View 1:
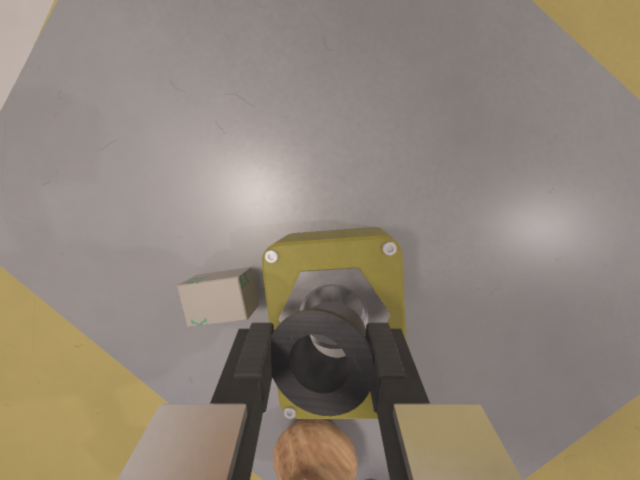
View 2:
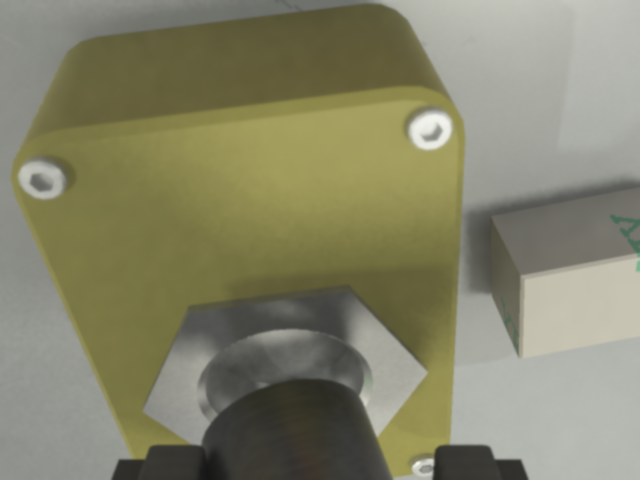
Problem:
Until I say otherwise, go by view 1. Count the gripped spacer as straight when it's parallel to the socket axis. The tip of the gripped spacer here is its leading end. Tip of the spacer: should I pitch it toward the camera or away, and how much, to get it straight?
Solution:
Toward, 1.7°

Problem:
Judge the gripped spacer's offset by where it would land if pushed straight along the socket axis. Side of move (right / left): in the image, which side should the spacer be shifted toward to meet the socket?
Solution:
Left

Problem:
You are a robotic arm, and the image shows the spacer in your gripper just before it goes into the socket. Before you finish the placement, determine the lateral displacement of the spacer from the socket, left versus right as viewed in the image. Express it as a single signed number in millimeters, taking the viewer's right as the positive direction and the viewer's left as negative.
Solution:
+0.9 mm

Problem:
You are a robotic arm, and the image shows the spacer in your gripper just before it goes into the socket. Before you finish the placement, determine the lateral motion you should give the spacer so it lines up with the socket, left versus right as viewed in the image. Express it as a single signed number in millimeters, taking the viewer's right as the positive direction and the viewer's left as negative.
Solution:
-0.9 mm

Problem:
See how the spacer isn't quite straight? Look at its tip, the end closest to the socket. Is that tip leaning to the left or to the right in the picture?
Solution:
Right

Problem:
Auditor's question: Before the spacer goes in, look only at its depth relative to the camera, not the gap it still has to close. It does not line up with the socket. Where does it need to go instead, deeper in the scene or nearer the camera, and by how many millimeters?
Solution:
Nearer the camera, 2.1 mm
